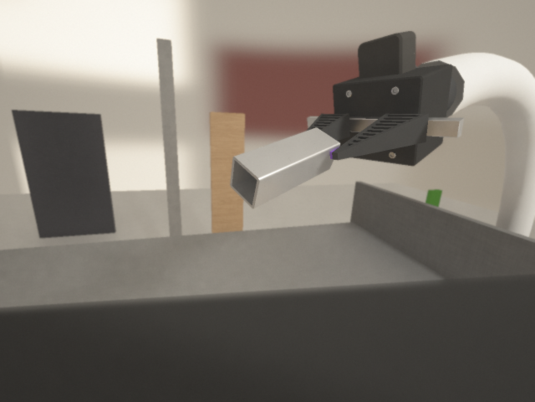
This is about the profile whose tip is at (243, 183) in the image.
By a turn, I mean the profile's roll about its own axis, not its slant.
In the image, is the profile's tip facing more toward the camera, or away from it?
toward

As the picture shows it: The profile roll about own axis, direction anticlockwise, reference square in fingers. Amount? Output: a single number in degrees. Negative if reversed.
-27

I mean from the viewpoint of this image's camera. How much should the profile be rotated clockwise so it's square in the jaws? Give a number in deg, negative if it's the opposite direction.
-27
